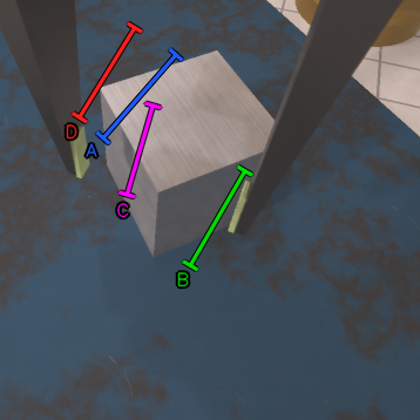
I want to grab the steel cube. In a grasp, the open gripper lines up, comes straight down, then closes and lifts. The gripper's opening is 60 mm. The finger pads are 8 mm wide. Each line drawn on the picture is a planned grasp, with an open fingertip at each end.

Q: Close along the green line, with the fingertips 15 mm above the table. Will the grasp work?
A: No
